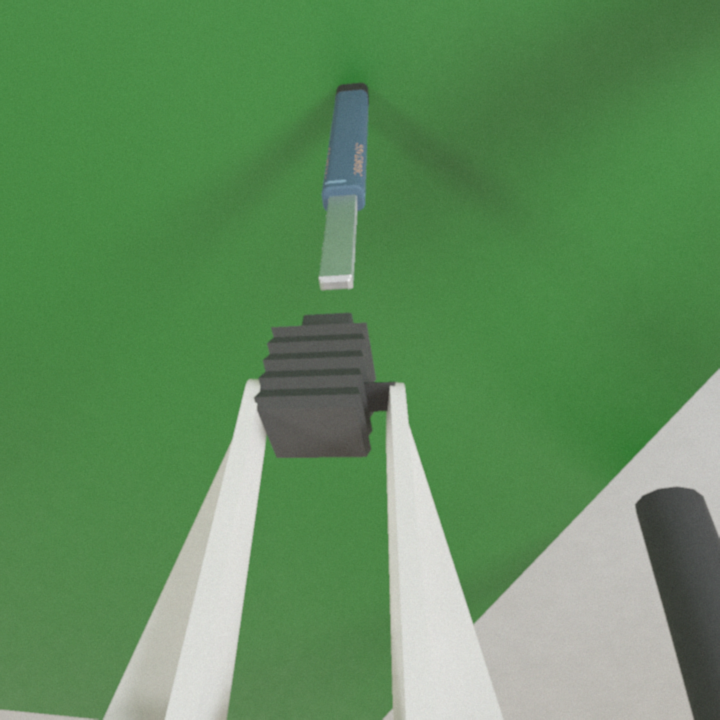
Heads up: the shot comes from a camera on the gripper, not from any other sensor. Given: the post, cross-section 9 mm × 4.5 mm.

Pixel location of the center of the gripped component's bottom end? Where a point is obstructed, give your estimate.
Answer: x=330, y=324
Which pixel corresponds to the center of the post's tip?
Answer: x=335, y=285
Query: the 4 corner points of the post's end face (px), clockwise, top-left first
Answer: x=320, y=281, x=349, y=279, x=350, y=289, x=322, y=291
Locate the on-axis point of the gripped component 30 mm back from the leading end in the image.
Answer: x=316, y=414
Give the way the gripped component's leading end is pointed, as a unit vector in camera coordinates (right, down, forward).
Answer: [0.08, -0.74, 0.67]
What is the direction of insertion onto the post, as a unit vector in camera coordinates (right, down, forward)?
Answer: [0.03, -0.70, 0.72]
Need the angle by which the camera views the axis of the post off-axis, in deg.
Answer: 37°
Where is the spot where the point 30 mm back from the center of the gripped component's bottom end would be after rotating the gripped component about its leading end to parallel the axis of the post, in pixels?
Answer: x=322, y=409
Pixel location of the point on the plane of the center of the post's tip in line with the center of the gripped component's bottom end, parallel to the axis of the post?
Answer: x=332, y=301
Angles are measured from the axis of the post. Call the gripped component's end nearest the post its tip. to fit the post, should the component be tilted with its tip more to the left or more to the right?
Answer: left
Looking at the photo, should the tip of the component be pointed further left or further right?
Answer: It should be pointed further left.
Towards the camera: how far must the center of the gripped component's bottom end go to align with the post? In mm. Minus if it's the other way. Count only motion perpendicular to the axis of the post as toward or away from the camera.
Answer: 6
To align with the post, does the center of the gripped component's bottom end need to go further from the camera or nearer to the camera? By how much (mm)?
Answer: Nearer, 6 mm
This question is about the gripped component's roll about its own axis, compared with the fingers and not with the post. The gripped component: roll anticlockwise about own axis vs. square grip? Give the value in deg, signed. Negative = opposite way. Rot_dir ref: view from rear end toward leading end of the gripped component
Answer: 9
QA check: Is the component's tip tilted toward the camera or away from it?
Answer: The tip is tilted 4° toward the camera.
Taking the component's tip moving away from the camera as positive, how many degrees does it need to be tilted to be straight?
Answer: 4°
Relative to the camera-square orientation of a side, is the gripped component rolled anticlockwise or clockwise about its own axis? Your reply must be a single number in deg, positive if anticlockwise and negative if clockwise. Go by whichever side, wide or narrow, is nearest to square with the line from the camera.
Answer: 16
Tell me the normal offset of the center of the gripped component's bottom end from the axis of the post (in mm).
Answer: 6 mm
